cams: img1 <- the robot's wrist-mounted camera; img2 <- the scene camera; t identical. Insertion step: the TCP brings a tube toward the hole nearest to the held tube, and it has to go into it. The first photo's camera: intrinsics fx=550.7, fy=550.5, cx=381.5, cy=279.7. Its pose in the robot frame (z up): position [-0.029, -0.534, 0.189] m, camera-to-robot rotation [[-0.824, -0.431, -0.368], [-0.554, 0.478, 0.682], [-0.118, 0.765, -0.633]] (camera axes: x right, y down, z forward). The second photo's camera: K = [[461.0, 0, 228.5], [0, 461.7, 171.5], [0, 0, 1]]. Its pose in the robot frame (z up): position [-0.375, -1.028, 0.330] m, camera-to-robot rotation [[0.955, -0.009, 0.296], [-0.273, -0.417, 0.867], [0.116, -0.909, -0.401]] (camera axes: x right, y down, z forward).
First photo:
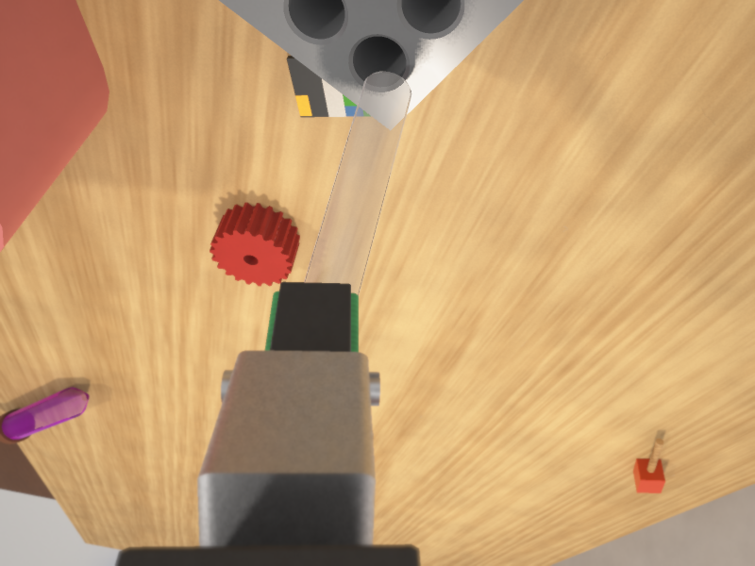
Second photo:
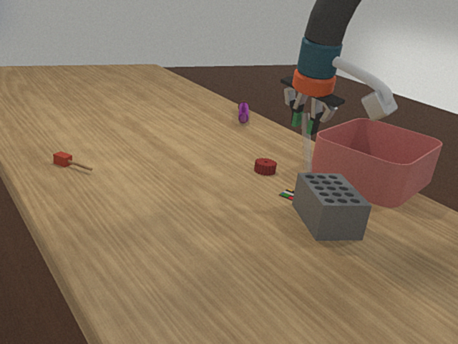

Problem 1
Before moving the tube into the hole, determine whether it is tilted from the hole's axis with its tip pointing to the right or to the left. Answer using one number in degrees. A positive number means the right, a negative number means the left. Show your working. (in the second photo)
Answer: Tip at [308, 172]
50 mm back along its center line: [306, 139]
If it were straight, that would be at [314, 141]
The difference has a component of 8.4 px to the left
At about 0.69 px/mm, that's 8.4 / 0.69 = 12.2 mm
Its back end leans asin(12.2 / 50) = 14° that way, so its tip points to the right
=> 14
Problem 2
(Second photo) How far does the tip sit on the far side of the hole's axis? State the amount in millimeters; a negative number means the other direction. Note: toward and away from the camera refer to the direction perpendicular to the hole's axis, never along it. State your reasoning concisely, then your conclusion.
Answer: The second photo: tip at [308, 172], hole at [309, 176]
The first photo: tip at [388, 87], hole at [379, 64]
Let g be the gap along the axis, d the offset away from the second photo's camera, and s the offset to the right in the second photo
s ≈ -3.5 mm
In the second photo it looks 4.8 mm out along the axis: 0.92 g + 0.38 d = 4.8
In the first photo it looks 3.5 mm across the axis (right is positive): -0.78 d - 0.63 s = 3.5
Solving: g = 5.9 mm, d = -1.7 mm
=> -1.7
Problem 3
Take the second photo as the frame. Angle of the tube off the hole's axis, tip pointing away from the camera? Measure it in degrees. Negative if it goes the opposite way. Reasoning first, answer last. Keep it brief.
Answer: If it were straight, the tube would be seen about 68° from end-on
It's seen about 83° from end-on
Its back end leans 83 - 68 = 15° further from the camera, so its tip points nearer to the camera
=> -15
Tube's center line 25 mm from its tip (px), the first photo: [363, 174]
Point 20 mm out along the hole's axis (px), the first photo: [368, 110]
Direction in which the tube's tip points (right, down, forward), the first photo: [0.23, -0.92, 0.33]
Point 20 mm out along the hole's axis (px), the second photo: [312, 164]
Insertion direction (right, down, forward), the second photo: [-0.12, 0.91, 0.40]
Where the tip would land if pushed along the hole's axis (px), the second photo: [307, 176]
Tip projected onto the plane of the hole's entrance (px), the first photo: [391, 74]
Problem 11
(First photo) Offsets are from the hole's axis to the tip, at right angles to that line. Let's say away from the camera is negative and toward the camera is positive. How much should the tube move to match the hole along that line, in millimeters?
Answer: +1.7 mm
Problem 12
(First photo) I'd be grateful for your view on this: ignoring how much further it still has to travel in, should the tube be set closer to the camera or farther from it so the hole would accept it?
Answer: closer
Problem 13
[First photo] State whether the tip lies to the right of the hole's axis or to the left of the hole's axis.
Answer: Right
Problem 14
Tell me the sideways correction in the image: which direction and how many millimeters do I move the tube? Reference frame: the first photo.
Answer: Left, 3.5 mm
